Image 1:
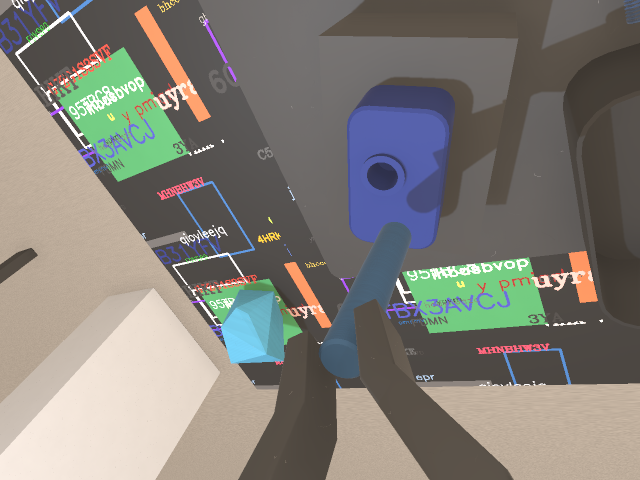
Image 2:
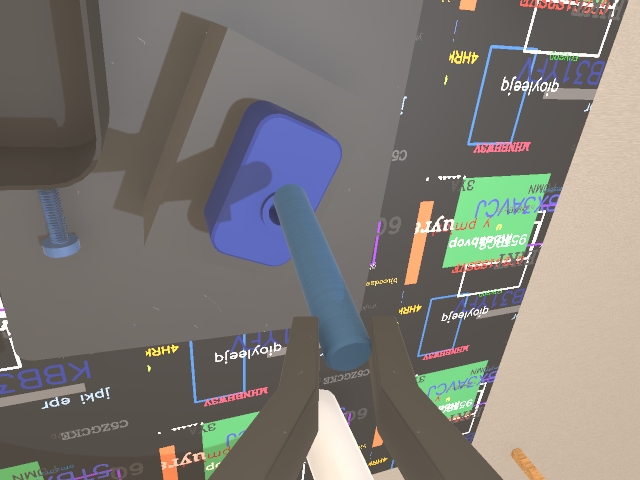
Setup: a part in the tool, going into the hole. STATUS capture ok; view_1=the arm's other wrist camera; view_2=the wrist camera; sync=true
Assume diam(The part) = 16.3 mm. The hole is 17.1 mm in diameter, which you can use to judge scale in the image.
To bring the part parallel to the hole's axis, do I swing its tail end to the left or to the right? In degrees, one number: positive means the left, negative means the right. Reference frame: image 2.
-4
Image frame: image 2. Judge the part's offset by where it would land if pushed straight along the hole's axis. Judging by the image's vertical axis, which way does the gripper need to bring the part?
Down
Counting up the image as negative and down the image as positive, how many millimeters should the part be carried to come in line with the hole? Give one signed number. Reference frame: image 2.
+21.6 mm
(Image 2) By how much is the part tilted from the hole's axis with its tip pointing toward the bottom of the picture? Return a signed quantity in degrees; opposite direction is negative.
-9
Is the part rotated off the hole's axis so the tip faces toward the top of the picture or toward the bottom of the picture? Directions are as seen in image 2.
Up
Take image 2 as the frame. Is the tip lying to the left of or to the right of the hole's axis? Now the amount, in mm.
4.0 mm left
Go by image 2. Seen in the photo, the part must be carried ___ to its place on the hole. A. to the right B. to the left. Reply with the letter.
A
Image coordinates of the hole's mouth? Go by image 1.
(382, 176)
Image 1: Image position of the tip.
(395, 235)
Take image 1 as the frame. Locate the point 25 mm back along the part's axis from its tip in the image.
(386, 258)
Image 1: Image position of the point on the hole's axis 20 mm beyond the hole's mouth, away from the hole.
(373, 194)
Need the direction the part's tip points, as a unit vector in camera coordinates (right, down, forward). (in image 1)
[0.33, -0.43, 0.84]
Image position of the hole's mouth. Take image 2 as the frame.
(283, 212)
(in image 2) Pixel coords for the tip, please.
(289, 197)
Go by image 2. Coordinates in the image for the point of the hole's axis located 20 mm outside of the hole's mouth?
(293, 227)
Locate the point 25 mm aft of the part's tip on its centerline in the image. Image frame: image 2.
(300, 226)
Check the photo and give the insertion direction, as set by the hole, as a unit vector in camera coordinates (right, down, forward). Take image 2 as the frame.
[-0.33, -0.46, 0.82]
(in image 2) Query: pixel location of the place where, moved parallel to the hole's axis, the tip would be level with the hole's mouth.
(274, 177)
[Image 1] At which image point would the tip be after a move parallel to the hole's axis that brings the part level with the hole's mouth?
(405, 206)
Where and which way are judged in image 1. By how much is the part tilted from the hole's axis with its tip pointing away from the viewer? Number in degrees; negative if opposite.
10
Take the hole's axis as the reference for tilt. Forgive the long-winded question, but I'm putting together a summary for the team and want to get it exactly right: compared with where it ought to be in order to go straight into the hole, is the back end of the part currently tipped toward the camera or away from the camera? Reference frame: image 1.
Toward
